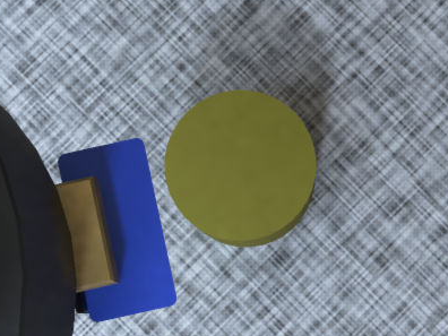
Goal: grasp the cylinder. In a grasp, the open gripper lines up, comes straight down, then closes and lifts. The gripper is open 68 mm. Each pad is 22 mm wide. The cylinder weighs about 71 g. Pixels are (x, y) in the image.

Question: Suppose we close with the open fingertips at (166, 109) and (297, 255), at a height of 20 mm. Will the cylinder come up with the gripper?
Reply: Yes.
